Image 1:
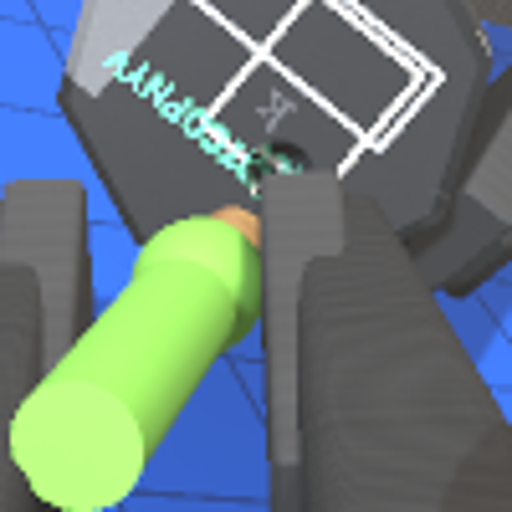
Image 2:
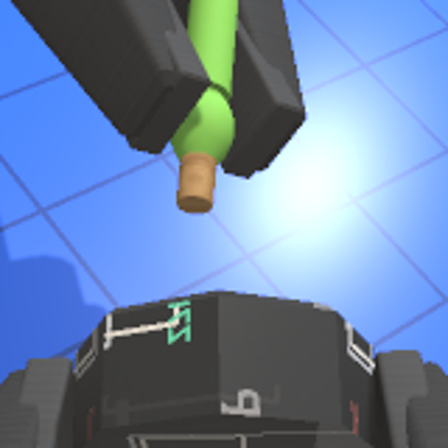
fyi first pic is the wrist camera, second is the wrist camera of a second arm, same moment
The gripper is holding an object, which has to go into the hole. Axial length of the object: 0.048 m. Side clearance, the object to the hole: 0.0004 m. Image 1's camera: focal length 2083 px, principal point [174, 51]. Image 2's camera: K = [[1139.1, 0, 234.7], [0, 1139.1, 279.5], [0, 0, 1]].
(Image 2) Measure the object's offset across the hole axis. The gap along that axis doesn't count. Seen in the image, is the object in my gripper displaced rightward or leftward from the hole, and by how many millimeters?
Rightward, 1.7 mm

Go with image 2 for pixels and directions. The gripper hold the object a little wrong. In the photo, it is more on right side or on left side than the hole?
Right side

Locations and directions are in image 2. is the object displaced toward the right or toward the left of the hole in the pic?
toward the right

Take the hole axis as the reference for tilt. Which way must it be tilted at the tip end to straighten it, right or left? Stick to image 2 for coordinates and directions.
right

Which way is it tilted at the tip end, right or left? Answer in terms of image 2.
left

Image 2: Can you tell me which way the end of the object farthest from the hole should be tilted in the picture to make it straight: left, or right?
Left

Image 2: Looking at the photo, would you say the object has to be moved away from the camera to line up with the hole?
No

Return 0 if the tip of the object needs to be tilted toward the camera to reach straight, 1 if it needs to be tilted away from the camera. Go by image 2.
1

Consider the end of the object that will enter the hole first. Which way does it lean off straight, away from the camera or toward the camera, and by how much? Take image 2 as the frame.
Toward the camera, 4°

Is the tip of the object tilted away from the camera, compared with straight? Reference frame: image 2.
No
